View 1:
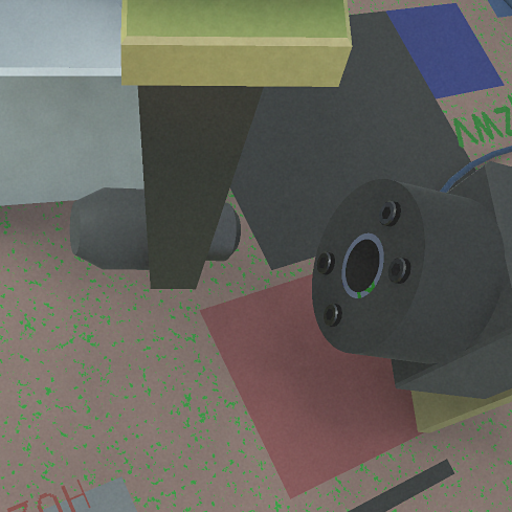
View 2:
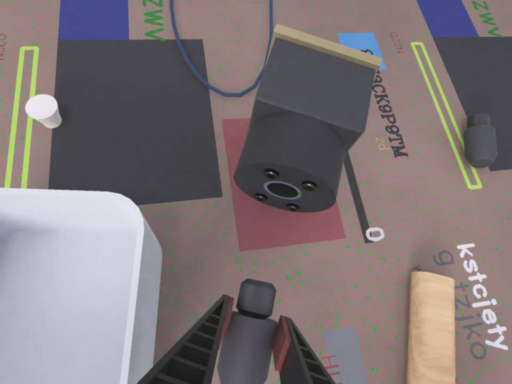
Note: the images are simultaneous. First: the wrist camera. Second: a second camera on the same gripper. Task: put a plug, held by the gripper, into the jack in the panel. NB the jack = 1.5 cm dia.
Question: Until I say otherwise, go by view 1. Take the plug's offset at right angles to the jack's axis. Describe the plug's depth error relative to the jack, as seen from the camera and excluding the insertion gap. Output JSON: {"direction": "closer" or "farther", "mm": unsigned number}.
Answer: {"direction": "closer", "mm": 3.6}
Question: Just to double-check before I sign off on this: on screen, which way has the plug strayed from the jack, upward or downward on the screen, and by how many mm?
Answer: Upward, 2.5 mm
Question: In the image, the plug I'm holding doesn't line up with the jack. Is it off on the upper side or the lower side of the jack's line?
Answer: upper
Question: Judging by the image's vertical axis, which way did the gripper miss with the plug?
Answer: Up
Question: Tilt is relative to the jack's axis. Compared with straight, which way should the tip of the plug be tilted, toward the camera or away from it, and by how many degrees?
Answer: Away from the camera, 4°
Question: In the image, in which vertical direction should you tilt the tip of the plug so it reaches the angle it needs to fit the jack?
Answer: Down
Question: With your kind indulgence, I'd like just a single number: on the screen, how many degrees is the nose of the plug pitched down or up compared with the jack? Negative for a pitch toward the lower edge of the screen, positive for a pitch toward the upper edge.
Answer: +8°
